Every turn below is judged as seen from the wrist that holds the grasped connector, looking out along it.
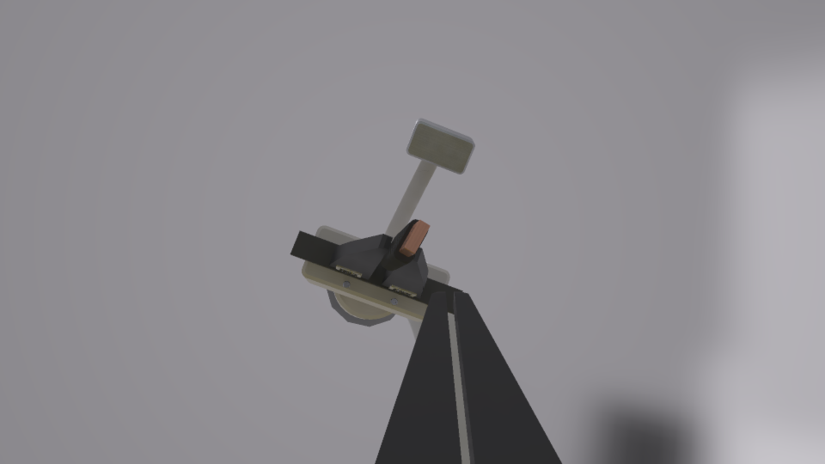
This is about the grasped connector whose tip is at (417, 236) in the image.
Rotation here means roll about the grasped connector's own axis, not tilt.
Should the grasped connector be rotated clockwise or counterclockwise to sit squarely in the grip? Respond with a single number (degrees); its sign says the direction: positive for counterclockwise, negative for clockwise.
-10
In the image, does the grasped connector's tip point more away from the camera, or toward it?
Toward
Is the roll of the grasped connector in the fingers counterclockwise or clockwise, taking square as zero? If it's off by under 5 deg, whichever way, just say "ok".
Counterclockwise
